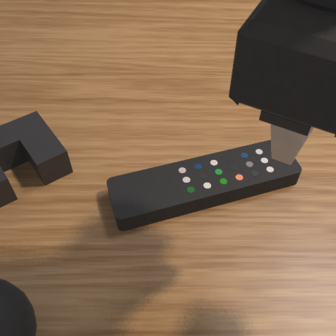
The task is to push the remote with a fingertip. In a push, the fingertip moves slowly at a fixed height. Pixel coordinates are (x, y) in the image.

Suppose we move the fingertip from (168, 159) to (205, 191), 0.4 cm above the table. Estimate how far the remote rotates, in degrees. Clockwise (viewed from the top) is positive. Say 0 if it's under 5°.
-17
